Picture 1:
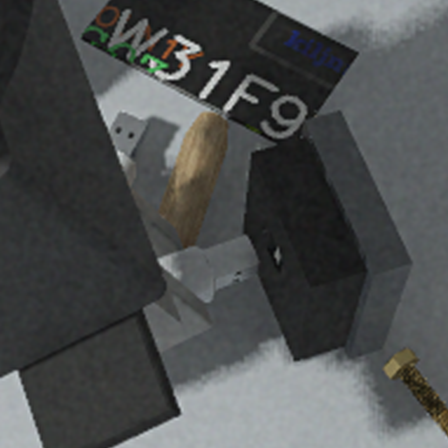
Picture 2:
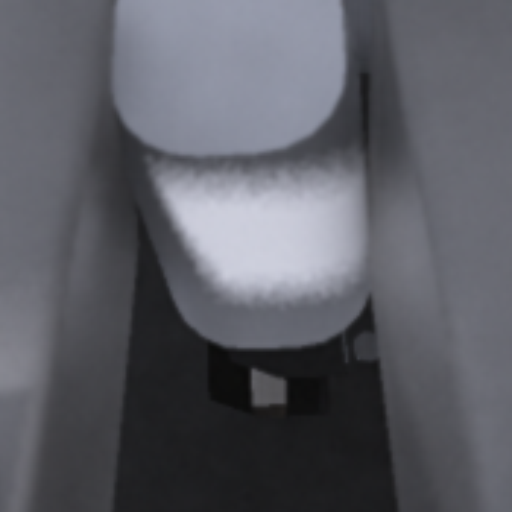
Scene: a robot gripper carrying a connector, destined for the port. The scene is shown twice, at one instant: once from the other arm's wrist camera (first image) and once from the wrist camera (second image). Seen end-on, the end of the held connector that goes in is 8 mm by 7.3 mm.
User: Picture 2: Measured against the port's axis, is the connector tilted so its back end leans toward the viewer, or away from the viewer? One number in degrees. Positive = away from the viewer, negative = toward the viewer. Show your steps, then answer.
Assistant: If it were straight, the connector would be seen about 26° from end-on
It's seen about 21° from end-on
Its back end leans 26 - 21 = 5° toward the viewer, so its tip points away from the viewer
So: -5
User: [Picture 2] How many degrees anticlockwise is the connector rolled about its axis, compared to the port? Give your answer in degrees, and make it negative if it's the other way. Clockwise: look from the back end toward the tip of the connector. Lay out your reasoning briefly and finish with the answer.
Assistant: Across its tip, its midline runs from (231, 319) to (344, 314)
Matched to the port, that would run from (231, 321) to (344, 312)
So it's rolled about 2° clockwise
So: -2
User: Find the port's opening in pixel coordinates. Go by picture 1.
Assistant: (275, 254)
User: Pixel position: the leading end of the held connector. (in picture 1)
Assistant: (251, 256)
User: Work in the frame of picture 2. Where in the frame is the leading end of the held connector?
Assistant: (287, 317)
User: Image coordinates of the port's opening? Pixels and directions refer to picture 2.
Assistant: (266, 352)
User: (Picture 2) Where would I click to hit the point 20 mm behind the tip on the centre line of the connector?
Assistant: (258, 179)
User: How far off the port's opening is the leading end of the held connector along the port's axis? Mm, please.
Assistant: 5.2 mm
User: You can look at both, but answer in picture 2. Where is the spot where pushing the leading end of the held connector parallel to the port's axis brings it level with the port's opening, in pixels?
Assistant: (286, 352)
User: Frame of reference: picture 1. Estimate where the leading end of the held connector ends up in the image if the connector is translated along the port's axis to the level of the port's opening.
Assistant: (273, 249)
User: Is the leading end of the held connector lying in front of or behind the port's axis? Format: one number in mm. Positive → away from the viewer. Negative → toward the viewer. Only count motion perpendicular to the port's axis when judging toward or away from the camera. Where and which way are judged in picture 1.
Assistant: +0.6
